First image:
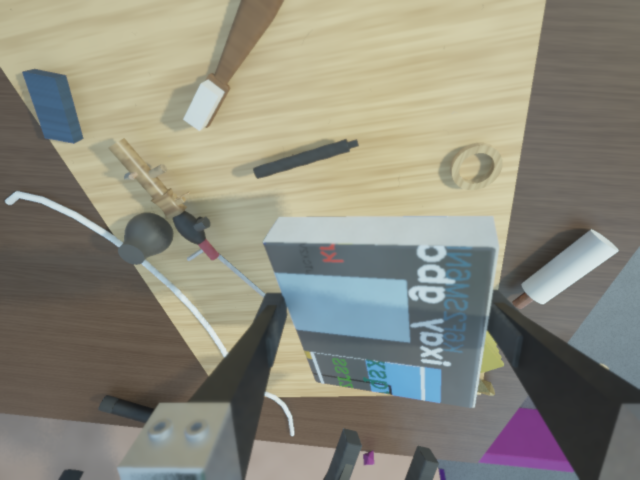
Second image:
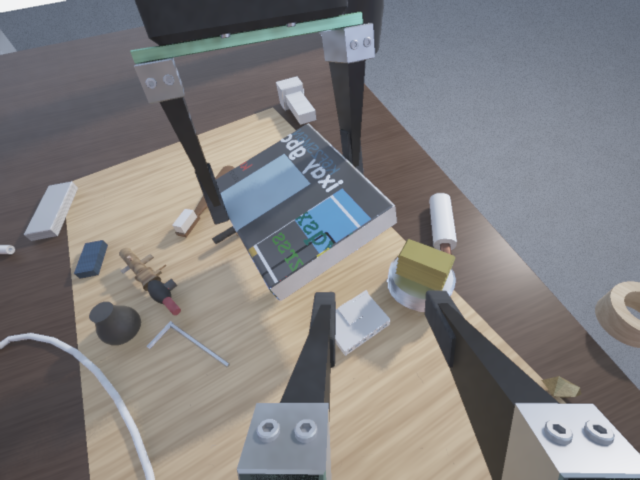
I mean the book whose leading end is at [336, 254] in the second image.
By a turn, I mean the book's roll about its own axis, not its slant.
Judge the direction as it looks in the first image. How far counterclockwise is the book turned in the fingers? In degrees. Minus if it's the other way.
-14
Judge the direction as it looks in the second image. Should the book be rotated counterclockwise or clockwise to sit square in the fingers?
Clockwise
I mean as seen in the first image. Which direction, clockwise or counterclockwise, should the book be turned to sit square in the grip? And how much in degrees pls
14 deg counterclockwise
